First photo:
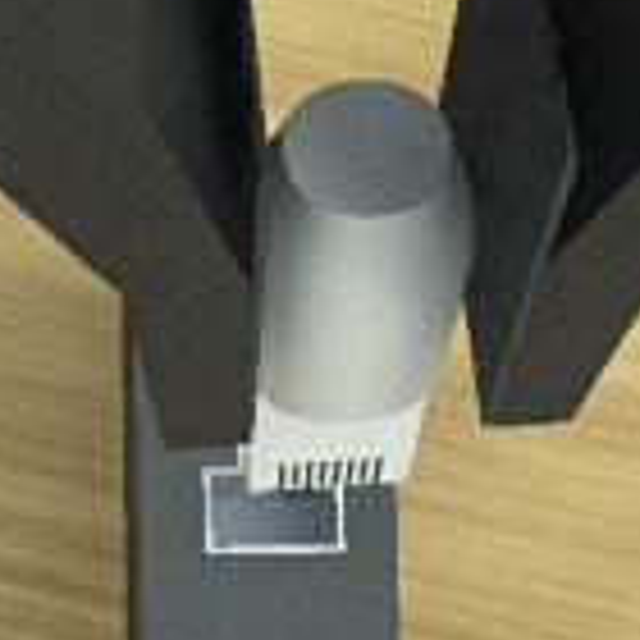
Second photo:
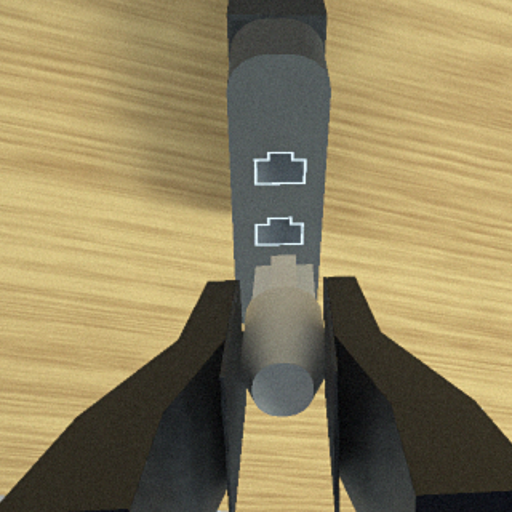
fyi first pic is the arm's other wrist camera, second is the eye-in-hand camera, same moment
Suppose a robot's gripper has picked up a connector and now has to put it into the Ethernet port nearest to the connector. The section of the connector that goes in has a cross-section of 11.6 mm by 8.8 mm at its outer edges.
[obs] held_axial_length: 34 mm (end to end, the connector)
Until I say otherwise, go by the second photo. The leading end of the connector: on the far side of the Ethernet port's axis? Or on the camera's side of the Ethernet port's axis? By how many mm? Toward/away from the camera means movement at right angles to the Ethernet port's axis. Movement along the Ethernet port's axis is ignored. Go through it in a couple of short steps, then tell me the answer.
Tip at [284, 279], Ethernet port at [280, 171]
Gap along the axis ≈ 34.8 mm
Pushed straight in, it lands at [279, 173]
Its miss has a component of 2.1 px away from the camera
Scale that way ≈ 3.1 px/mm
Offset = 2.1 / 3.1 = 0.7 mm
So: far side, 0.7 mm

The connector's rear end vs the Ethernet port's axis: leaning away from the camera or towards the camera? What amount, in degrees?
towards, 19°

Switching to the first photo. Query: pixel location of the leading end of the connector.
[323, 448]

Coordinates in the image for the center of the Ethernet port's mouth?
[274, 510]

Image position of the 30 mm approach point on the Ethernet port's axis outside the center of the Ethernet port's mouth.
[315, 451]

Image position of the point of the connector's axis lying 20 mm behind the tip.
[346, 290]

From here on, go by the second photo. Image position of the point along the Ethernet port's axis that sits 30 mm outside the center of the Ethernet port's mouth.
[284, 259]

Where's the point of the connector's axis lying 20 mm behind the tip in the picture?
[283, 336]

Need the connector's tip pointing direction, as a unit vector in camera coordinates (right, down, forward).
[-0.03, -0.25, 0.97]

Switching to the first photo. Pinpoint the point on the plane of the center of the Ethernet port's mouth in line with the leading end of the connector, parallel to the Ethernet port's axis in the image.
[273, 517]
